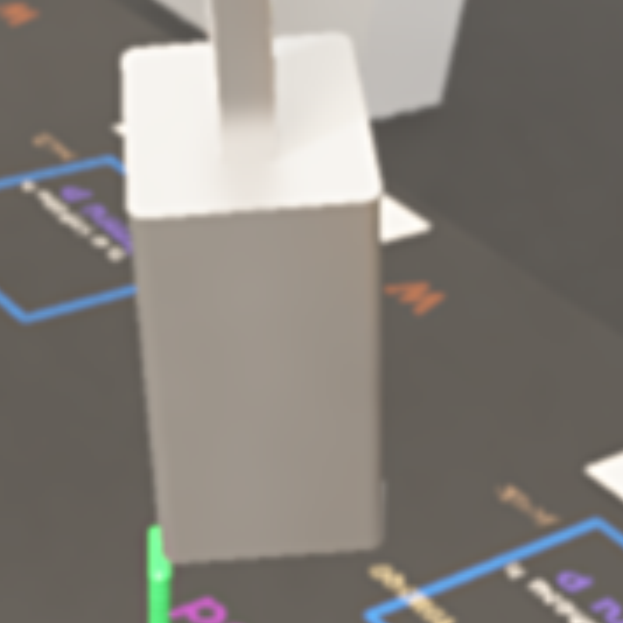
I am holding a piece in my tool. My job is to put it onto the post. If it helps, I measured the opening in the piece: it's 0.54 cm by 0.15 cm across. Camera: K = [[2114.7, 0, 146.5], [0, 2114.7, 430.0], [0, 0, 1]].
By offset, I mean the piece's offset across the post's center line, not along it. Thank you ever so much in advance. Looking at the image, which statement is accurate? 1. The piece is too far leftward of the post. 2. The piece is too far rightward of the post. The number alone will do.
2
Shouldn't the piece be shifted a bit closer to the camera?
Yes
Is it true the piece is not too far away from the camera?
No
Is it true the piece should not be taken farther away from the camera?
Yes
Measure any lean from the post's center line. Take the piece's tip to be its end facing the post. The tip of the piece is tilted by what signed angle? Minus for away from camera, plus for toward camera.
-8.4°
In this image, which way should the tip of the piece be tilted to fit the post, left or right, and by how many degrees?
Left, 4.0 degrees
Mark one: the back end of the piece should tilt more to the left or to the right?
right
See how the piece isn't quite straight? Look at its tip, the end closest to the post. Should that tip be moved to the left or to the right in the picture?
Left
